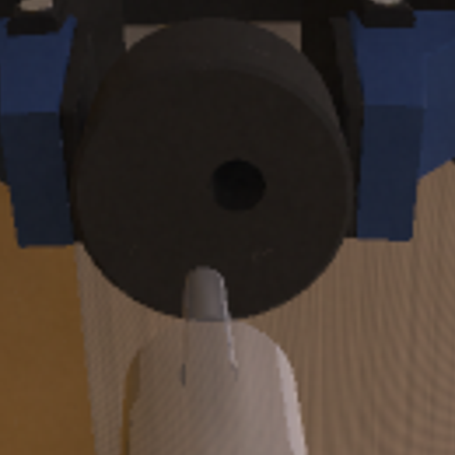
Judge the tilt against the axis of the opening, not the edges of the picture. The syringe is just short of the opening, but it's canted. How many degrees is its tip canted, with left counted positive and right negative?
+2°

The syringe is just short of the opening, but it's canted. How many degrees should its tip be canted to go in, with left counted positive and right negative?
-2°

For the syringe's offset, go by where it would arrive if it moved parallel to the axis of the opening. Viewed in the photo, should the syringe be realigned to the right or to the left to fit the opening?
Right

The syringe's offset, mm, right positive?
-3.5 mm

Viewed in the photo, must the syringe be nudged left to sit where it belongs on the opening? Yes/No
No
